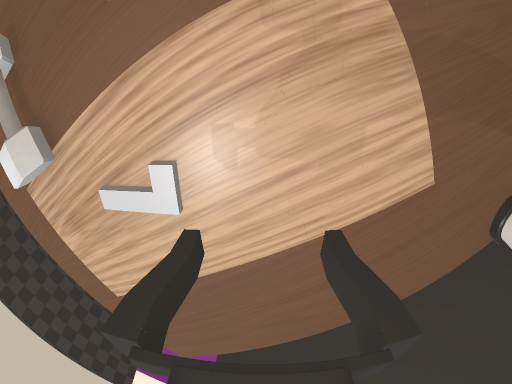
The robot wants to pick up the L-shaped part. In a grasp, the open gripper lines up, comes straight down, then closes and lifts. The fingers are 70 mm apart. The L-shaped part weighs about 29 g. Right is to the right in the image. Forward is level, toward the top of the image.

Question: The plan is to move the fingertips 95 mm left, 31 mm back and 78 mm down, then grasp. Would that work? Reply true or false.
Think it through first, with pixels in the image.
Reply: Open fingertips: (137, 209) and (199, 211)
Their height above the table: 7 mm
Way in: a finger hits the L-shaped part at (132, 204).
Answer: false

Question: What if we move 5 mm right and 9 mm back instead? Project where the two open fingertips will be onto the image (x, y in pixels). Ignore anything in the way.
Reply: (212, 253) and (327, 253)

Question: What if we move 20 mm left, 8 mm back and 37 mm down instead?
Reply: (188, 217) and (282, 218)

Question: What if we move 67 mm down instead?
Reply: (220, 189) and (304, 189)

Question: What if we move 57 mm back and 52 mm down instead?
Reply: (223, 252) and (300, 253)
